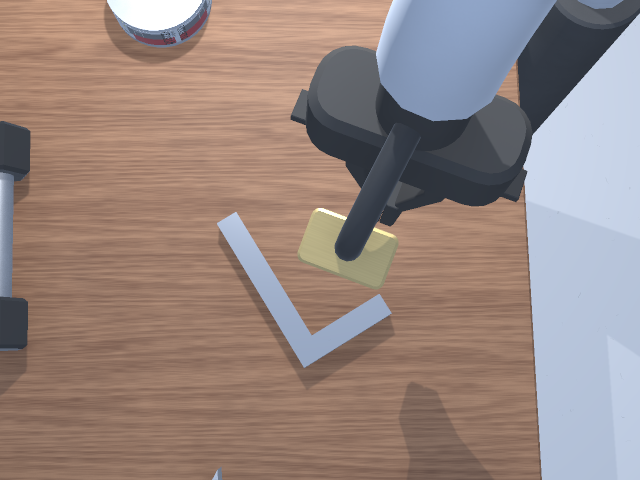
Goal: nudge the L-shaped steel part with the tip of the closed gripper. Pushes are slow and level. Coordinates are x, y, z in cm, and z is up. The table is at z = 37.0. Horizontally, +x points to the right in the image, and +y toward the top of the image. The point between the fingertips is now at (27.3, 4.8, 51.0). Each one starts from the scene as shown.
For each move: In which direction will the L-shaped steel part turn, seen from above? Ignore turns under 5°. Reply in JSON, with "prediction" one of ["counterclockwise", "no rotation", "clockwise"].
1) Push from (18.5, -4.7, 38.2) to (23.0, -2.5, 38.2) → {"prediction": "counterclockwise"}
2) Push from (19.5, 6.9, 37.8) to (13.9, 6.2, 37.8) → {"prediction": "counterclockwise"}
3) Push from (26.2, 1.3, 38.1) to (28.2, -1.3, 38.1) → {"prediction": "clockwise"}
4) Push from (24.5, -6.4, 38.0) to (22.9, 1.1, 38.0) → {"prediction": "counterclockwise"}
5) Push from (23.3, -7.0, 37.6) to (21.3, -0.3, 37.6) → {"prediction": "no rotation"}
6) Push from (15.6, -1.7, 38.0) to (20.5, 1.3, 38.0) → {"prediction": "clockwise"}
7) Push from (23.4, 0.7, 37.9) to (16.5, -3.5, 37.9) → {"prediction": "clockwise"}
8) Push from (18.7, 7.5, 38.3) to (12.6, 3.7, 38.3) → {"prediction": "counterclockwise"}
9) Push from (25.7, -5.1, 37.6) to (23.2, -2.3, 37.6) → {"prediction": "no rotation"}
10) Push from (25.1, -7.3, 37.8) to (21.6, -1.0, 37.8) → {"prediction": "no rotation"}
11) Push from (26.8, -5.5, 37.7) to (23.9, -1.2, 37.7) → {"prediction": "counterclockwise"}
